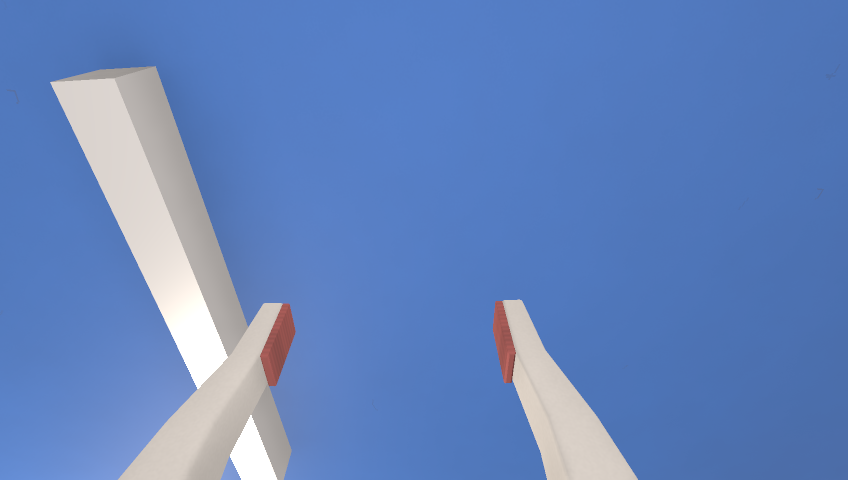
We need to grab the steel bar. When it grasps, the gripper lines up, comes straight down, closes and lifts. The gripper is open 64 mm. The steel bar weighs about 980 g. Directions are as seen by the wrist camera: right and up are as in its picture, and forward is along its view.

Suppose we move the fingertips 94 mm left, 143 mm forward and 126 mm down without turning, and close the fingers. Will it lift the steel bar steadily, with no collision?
No
